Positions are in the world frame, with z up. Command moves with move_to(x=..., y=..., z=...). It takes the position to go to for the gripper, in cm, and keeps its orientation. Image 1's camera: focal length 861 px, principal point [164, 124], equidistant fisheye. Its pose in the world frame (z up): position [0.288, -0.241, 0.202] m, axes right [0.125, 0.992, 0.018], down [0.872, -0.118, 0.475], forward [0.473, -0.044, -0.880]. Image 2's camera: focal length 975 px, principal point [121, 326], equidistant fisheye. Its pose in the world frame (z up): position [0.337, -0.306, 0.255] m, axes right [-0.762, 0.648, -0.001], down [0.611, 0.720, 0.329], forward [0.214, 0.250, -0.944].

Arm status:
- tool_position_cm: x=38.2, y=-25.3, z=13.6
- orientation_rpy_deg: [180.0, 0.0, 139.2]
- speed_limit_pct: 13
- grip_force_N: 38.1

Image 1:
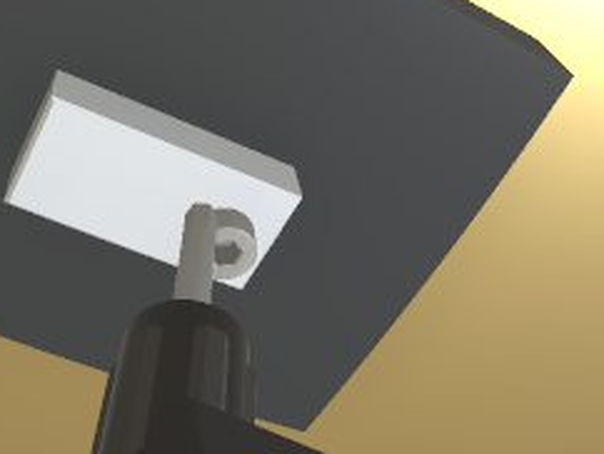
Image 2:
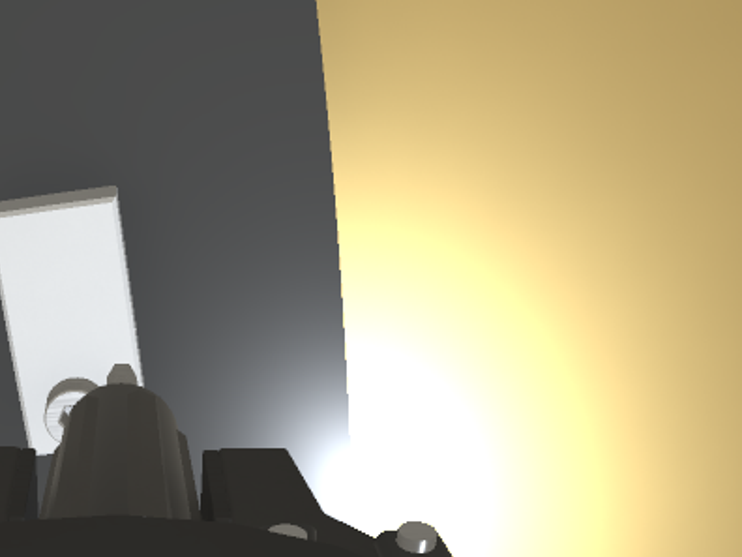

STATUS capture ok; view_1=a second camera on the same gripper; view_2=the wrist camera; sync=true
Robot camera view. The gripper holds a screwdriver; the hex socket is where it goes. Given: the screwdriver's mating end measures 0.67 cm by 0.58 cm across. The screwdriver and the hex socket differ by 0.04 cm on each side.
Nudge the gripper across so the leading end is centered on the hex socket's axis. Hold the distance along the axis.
move_to(x=40.0, y=-24.9, z=13.6)
